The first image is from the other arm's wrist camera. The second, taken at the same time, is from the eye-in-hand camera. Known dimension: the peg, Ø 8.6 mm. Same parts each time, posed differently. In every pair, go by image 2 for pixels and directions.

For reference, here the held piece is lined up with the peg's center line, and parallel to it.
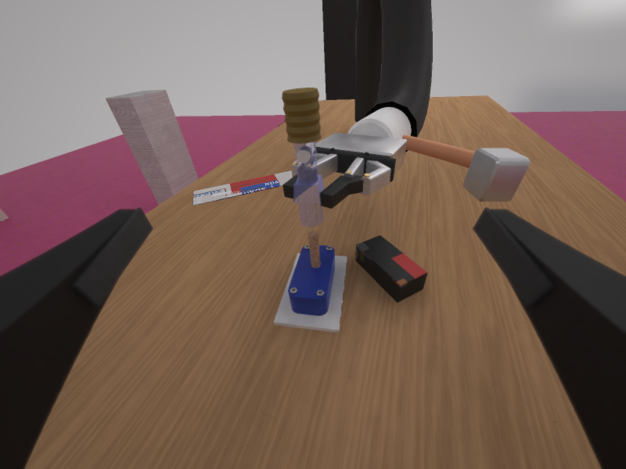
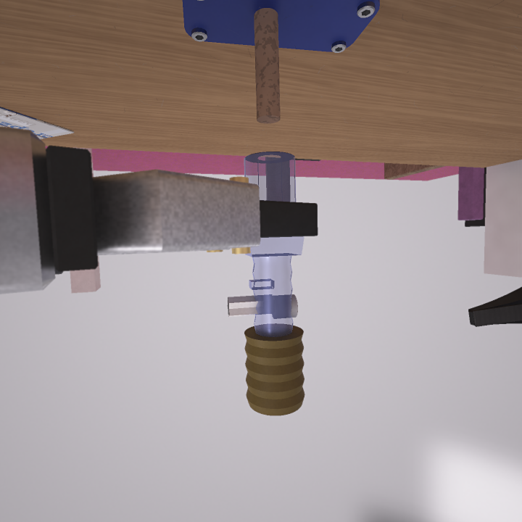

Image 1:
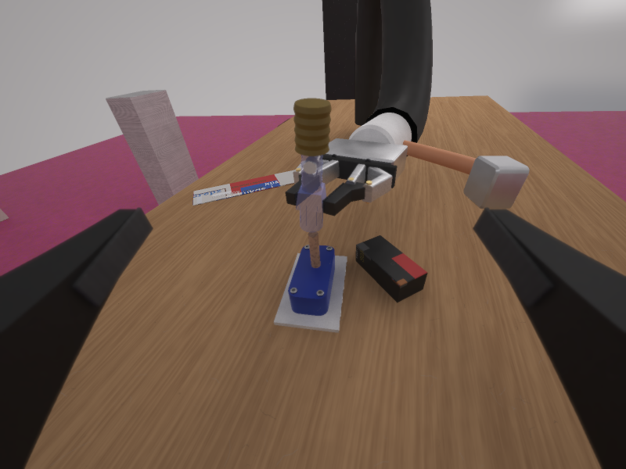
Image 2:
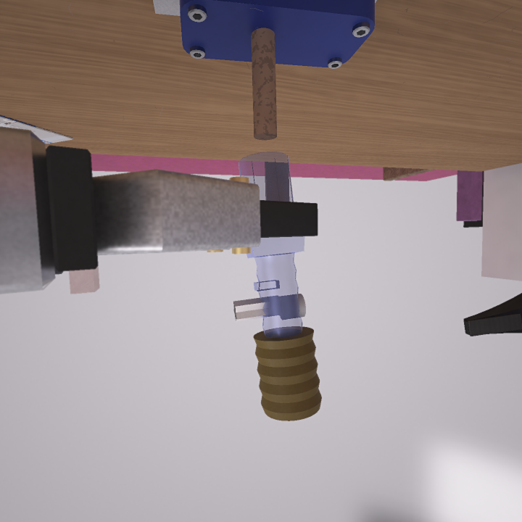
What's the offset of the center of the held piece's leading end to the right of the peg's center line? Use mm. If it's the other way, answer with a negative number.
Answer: -1.1

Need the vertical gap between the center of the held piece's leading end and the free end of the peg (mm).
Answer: 8.4

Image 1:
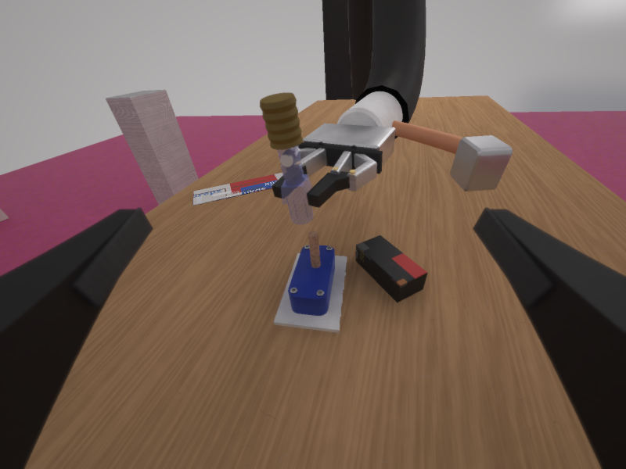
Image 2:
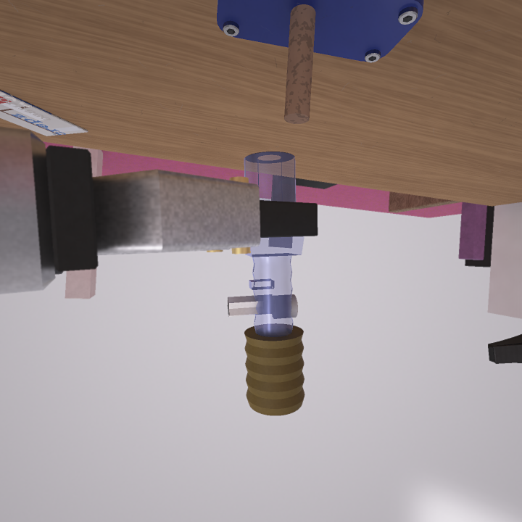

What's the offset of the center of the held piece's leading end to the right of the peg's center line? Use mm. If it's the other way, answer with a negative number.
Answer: -8.8

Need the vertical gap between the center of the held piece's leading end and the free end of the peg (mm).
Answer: 11.5

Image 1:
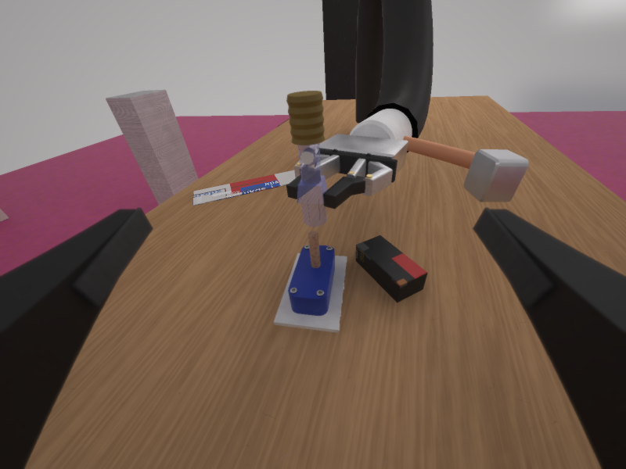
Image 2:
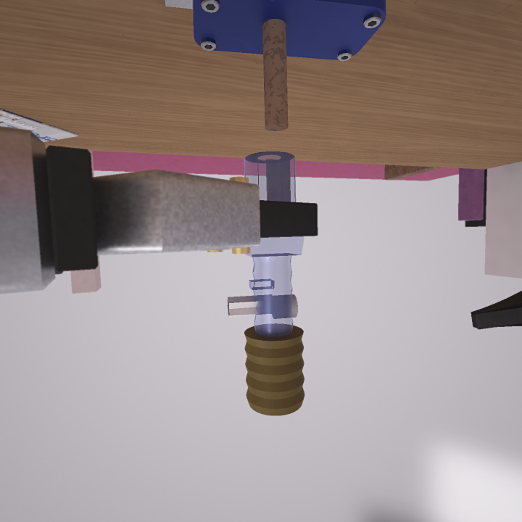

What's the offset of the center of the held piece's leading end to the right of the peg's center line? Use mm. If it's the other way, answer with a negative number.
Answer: -2.9

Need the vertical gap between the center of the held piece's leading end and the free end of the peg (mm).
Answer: 11.5

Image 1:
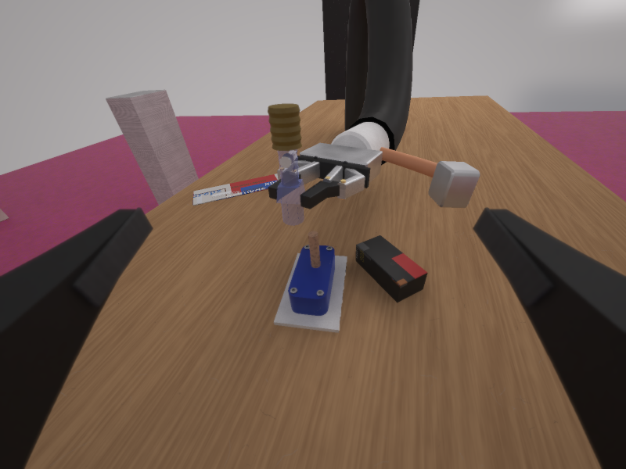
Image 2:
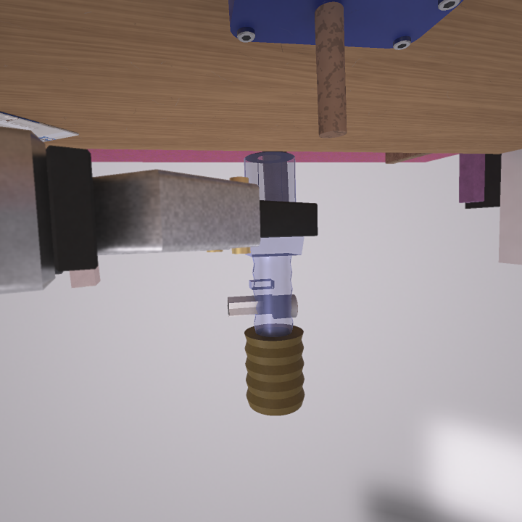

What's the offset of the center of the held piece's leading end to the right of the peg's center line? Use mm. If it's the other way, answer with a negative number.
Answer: -21.6

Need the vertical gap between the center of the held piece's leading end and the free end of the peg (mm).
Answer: 2.7
